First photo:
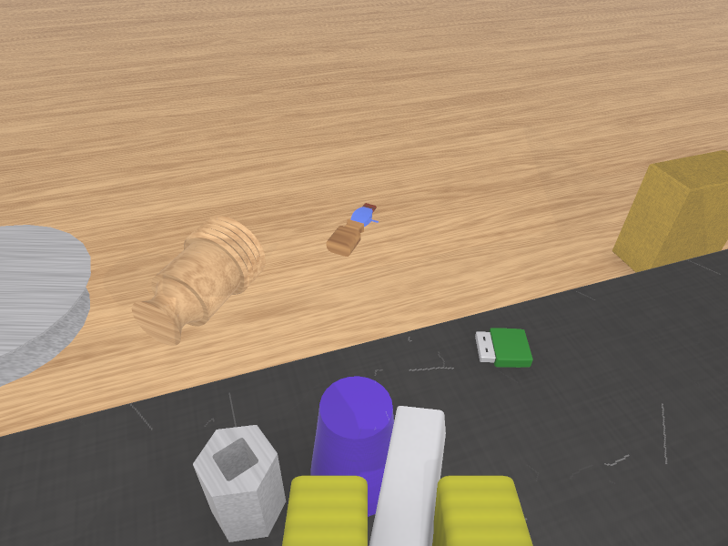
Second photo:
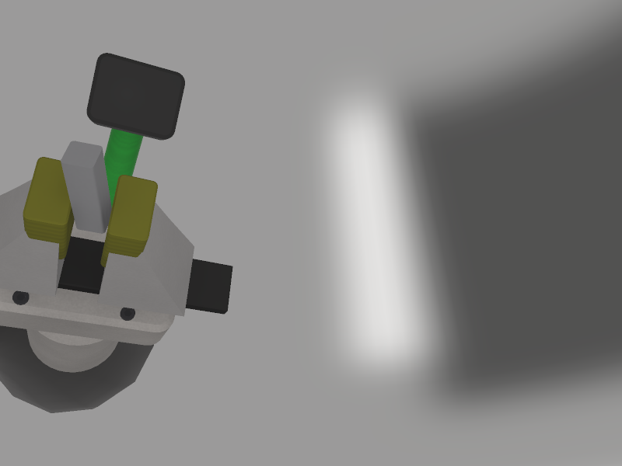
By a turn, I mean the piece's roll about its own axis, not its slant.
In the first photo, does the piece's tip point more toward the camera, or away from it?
Away
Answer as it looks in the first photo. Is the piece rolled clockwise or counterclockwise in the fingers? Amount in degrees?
9° counterclockwise
